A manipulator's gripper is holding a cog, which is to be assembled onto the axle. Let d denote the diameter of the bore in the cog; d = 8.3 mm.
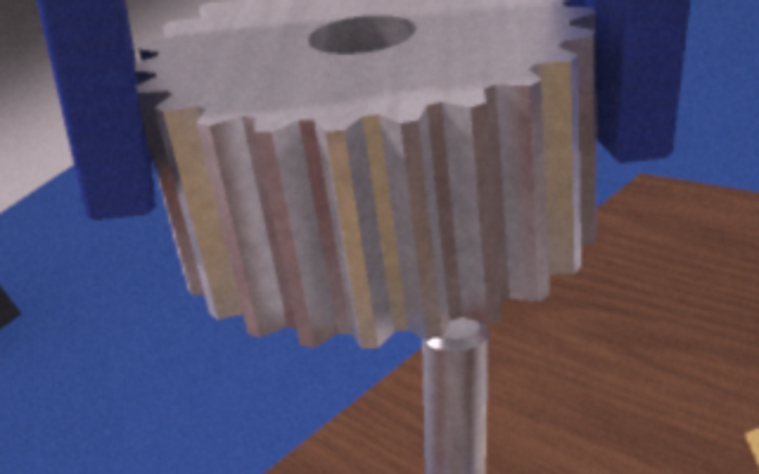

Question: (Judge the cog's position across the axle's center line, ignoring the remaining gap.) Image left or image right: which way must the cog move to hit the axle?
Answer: Image right

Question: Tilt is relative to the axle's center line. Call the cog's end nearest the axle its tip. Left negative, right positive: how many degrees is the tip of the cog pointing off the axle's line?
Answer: 5.0°

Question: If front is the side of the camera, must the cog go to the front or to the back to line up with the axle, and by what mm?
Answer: To the back, 8 mm.

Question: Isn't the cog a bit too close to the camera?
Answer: Yes
